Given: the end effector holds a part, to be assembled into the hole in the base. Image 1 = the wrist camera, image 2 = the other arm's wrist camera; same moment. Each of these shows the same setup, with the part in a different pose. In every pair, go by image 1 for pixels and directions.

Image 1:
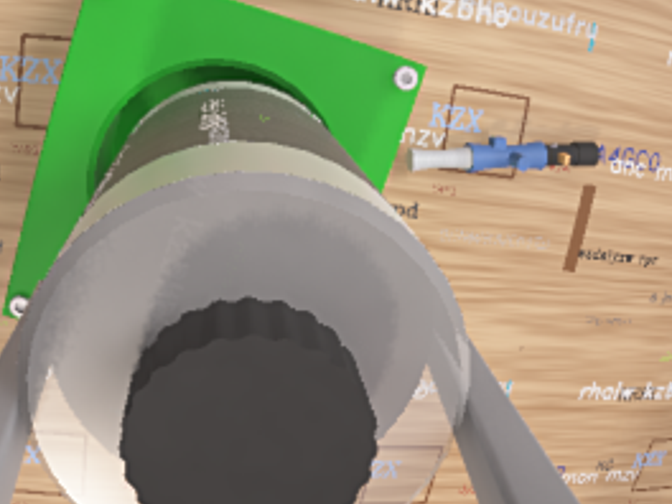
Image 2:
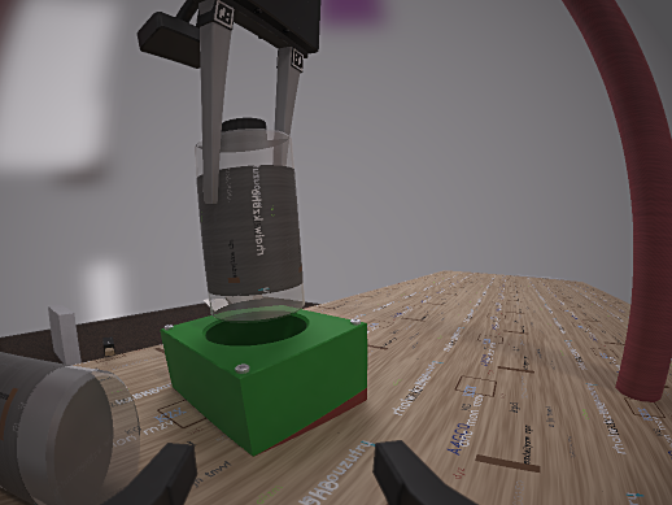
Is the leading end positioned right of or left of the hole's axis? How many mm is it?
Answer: 4 mm right

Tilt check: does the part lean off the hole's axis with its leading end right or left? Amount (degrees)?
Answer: 0.0°

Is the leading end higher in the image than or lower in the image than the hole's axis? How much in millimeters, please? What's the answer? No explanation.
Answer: 0 mm
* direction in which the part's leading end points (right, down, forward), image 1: [0.00, -0.30, 0.95]

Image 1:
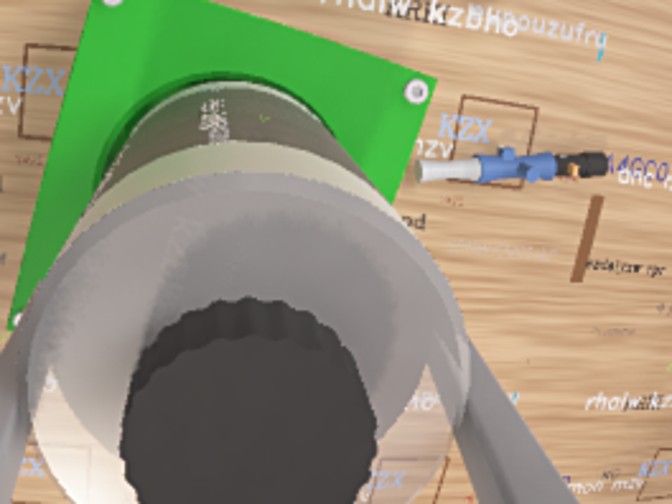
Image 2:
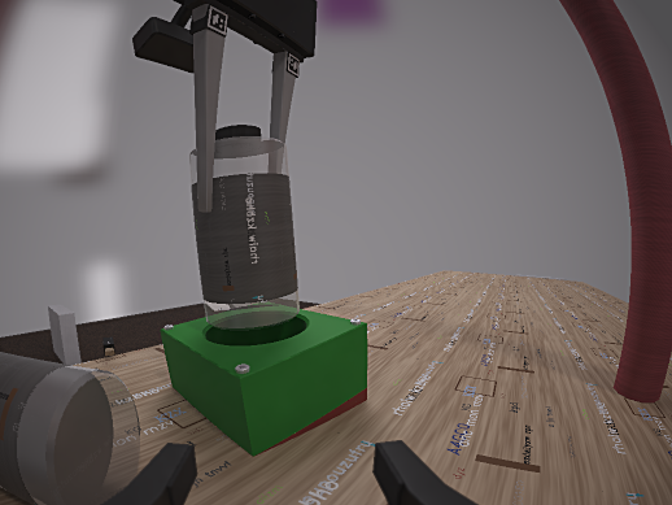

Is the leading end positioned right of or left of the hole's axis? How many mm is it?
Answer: 2 mm right

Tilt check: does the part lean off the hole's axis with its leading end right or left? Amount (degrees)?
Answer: 0.0°

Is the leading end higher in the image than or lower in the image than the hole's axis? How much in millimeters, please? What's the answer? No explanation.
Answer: 3 mm higher
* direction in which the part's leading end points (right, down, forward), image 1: [0.00, -0.30, 0.95]

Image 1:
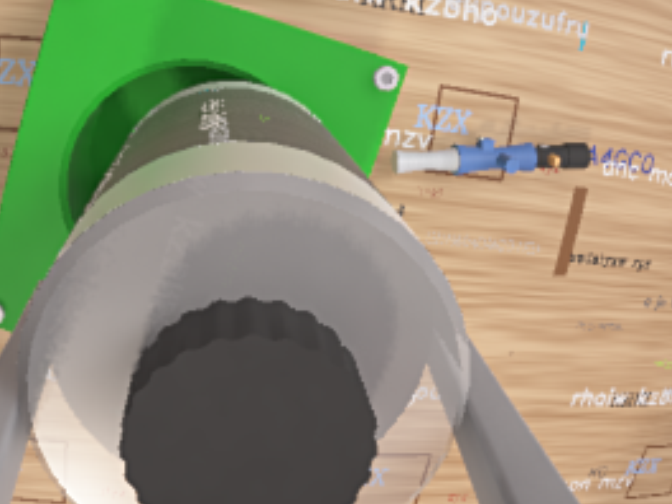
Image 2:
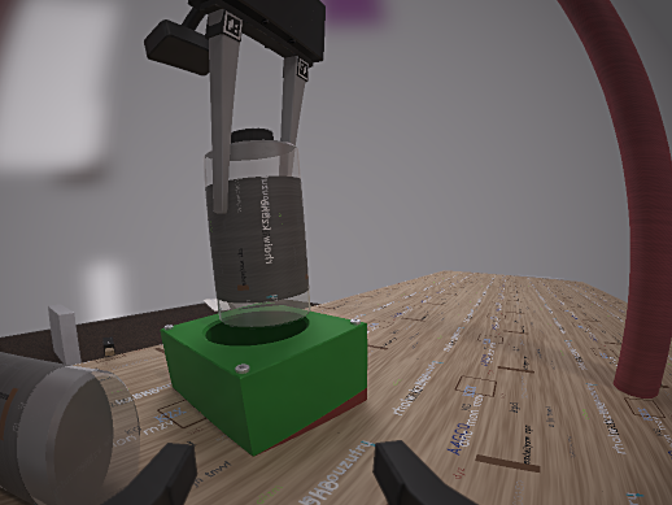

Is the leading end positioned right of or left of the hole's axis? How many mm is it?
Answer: 11 mm right

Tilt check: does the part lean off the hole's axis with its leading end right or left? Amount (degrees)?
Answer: 0.0°

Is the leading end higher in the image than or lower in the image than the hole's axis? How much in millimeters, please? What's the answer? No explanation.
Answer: 1 mm lower
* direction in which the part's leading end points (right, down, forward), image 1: [0.00, -0.30, 0.95]

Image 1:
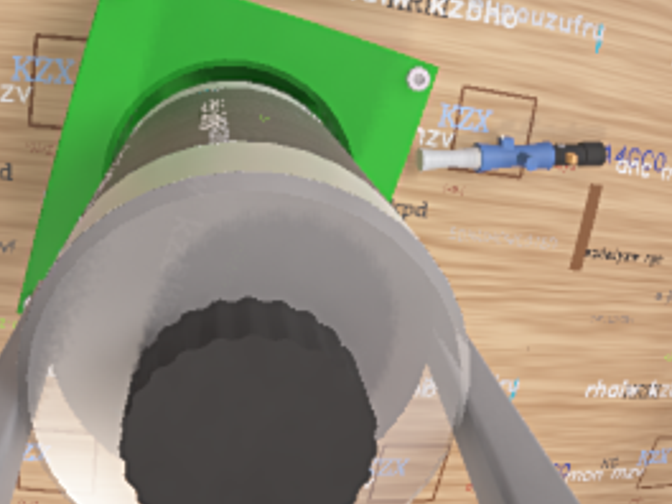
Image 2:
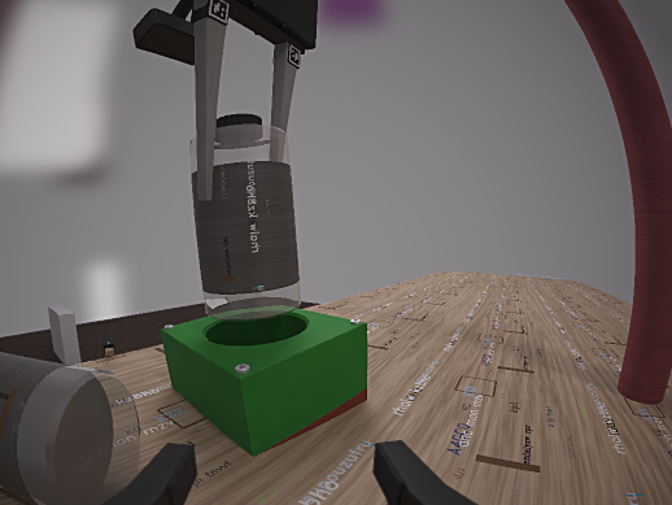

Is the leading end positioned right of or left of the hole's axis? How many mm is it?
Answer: 0 mm

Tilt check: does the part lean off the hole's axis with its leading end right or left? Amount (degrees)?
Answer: 0.0°

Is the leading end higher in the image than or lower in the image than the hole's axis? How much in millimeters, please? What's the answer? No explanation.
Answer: 0 mm
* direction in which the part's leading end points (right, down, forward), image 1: [0.00, -0.30, 0.95]

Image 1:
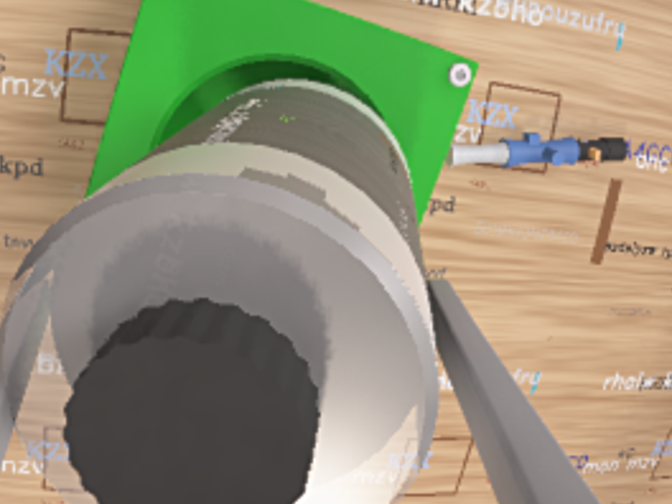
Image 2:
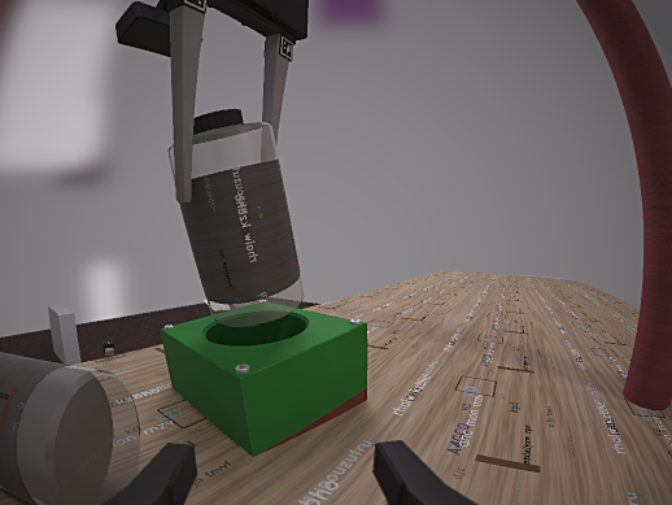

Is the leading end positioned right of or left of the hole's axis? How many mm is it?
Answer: 4 mm right

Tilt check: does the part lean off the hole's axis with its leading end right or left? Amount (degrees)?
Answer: 12.8° right

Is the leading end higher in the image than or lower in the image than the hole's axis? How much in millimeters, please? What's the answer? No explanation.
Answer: 1 mm lower
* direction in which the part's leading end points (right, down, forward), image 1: [0.20, -0.30, 0.93]

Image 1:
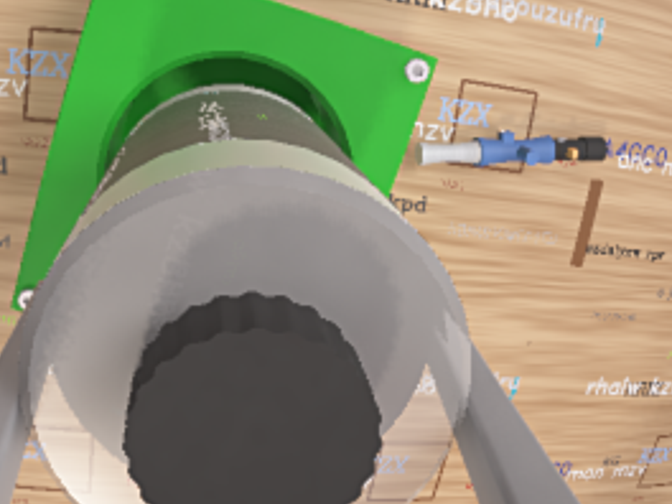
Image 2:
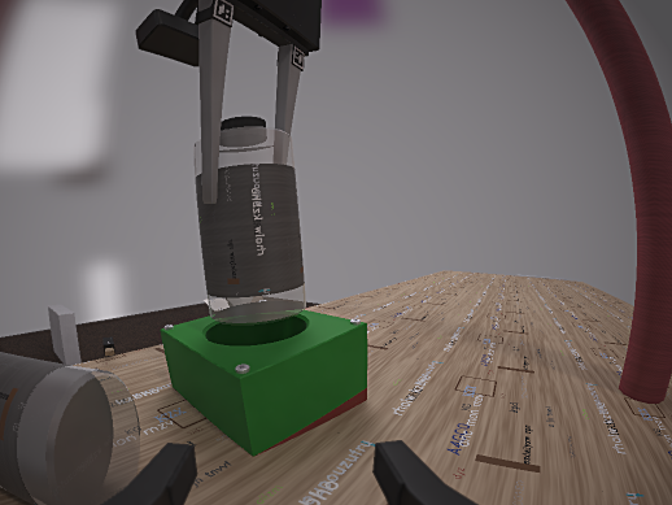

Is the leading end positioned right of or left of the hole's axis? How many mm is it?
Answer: 0 mm

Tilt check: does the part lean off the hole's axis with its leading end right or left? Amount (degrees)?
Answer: 0.7° left

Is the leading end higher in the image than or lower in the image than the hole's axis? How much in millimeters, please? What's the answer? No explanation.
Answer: 4 mm lower
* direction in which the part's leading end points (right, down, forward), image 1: [-0.01, -0.28, 0.96]
